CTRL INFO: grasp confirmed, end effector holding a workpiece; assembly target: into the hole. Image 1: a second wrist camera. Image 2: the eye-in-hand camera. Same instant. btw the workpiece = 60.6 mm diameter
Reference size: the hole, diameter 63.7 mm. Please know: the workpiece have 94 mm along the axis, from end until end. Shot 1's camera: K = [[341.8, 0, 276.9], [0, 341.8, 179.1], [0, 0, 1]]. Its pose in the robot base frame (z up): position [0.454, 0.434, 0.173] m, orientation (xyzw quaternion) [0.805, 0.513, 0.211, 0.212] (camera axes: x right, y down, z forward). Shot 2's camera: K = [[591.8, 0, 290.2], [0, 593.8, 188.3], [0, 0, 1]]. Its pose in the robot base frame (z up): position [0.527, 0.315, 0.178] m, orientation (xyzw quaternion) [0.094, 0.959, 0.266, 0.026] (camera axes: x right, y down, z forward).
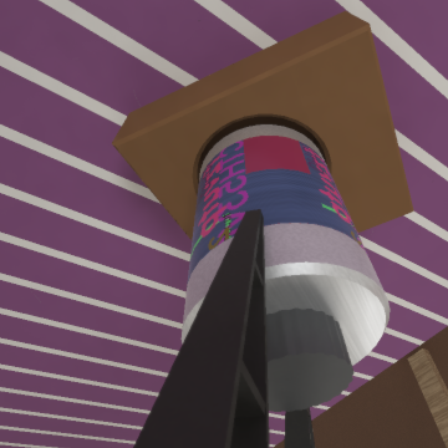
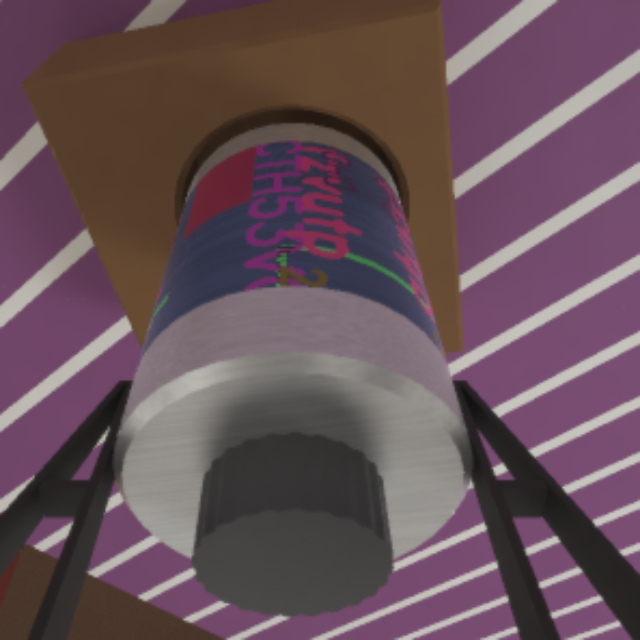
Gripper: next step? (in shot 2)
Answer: It's lined up and straight, so slide it straight in.
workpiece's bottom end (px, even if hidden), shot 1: (263, 180)
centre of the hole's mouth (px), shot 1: (263, 178)
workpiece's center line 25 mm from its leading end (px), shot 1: (269, 213)
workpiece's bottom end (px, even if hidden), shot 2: (292, 217)
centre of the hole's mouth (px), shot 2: (292, 214)
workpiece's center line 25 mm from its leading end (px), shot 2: (292, 273)
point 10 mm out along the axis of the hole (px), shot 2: (292, 234)
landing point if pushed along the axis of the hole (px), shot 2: (292, 214)
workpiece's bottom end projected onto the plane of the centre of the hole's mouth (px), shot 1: (263, 178)
